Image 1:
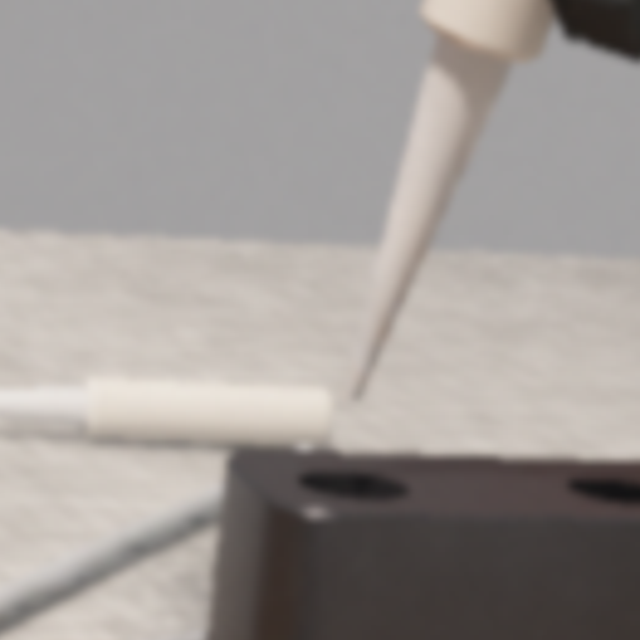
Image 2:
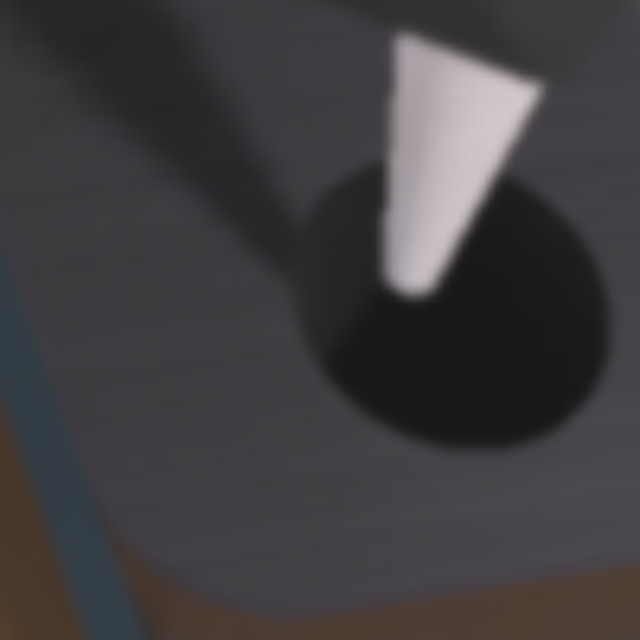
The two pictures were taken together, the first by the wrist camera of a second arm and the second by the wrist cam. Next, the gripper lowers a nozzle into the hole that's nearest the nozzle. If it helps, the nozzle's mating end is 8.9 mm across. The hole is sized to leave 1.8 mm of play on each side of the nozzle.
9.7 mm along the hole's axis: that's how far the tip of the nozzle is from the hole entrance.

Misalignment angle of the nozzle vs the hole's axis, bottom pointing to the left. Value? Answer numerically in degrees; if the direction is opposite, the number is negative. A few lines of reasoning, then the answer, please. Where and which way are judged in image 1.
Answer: Bottom at (351, 397)
30 mm back along its center line: (439, 149)
If it were straight, that would be at (383, 130)
The difference has a component of 57.6 px to the right
At about 9.35 px/mm, that's 57.6 / 9.35 = 6.2 mm
Its rear end leans asin(6.2 / 30) = 12° that way, so its bottom points to the left
Final answer: 12
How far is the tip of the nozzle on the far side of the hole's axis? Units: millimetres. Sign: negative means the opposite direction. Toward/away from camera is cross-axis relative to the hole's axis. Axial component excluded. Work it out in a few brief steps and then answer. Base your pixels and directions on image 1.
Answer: Image 1: bottom at (351, 397), hole at (353, 485)
Image 2: bottom at (410, 271), hole at (453, 304)
Let g be the gap along the axis, d the offset away from image 1's camera, and s the offset to the right in image 1
s ≈ -1.4 mm
In image 1 it looks 9.7 mm out along the axis: 0.97 g + 0.25 d = 9.7
In image 2 it looks -1.6 mm across the axis (right is positive): -1.0 d + 0.02 s = -1.6
Solving: g = 9.6 mm, d = 1.6 mm
Final answer: 1.6
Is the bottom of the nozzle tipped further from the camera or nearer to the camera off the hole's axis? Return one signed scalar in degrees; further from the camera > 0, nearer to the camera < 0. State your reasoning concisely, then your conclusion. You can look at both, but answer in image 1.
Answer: If it were straight, the nozzle would be seen about 78° from end-on
It's seen about 72° from end-on
Its rear end leans 78 - 72 = 6° nearer to the camera, so its bottom points further from the camera
Final answer: 6
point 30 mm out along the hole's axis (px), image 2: (454, 96)
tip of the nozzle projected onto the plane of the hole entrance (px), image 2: (411, 329)
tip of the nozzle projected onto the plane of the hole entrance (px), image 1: (341, 480)
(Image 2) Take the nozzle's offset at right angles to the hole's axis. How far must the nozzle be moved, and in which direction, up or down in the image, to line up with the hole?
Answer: 1.3 mm up
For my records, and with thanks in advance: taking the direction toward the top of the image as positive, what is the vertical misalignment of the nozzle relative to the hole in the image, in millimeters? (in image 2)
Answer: -1.3 mm
